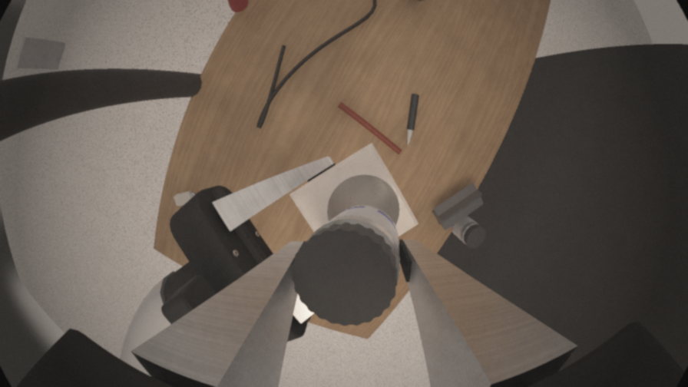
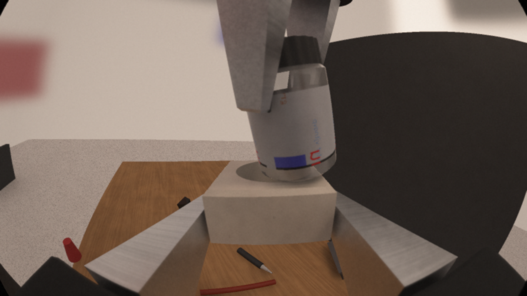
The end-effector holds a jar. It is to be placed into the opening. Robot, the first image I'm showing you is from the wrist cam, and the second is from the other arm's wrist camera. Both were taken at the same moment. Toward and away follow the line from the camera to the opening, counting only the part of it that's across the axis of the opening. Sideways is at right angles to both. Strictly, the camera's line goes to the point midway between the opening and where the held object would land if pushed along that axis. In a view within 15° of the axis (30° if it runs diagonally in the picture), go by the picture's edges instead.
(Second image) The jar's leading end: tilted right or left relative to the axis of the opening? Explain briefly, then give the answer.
Leading end at [298, 163]
50 mm back along its center line: [281, 70]
If it were straight, that would be at [296, 71]
The difference has a component of 15.0 px left
At about 1.96 px/mm, that's 15.0 / 1.96 = 7.7 mm
Its tail end leans asin(7.7 / 50) = 9° that way, so its leading end points right
=> Right
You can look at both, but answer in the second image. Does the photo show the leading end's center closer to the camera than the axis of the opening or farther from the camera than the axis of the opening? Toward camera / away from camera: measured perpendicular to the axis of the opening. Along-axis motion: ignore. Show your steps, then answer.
The second image: leading end at [298, 163], opening at [273, 169]
The first image: leading end at [364, 238], opening at [363, 211]
Let g be the gap along the axis, d the offset away from the second image's camera, and s the offset to the right in the second image
s ≈ 14.2 mm
In the second image it looks 2.7 mm out along the axis: 0.96 g + 0.28 d - 0.02 s = 2.7
In the first image it looks -8.1 mm across the axis (right is positive): 1.0 d - 0.05 s = -8.1
Solving: g = 5.3 mm, d = -7.4 mm
=> Closer
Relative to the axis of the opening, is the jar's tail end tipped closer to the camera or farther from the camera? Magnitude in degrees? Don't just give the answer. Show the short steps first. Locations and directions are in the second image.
If it were straight, the jar would be seen about 75° from end-on
It's seen about 64° from end-on
Its tail end leans 75 - 64 = 11° closer to the camera, so its leading end points farther from the camera
=> Closer, 11°
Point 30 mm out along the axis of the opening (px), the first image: [370, 223]
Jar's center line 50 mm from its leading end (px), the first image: [348, 269]
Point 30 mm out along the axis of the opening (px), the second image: [272, 118]
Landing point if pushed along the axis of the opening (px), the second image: [298, 172]
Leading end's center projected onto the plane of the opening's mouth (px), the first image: [363, 236]
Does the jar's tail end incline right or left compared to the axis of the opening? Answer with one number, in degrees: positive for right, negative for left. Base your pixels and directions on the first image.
-11
